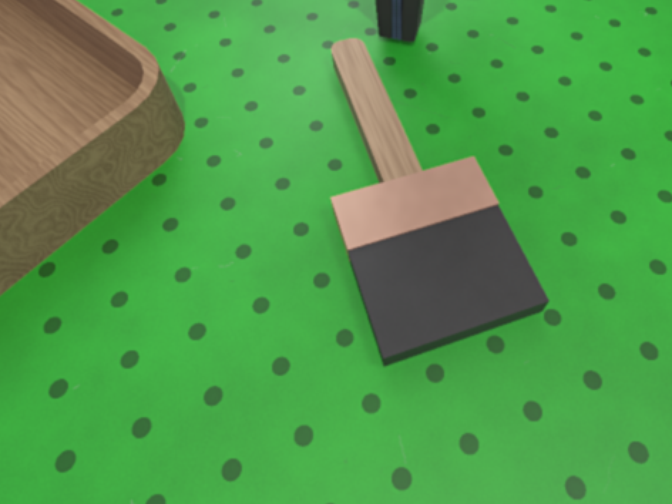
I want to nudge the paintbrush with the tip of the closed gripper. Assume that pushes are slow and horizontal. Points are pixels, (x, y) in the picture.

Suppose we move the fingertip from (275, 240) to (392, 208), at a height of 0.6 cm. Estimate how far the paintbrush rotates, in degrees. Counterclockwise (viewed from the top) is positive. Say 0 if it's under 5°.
0
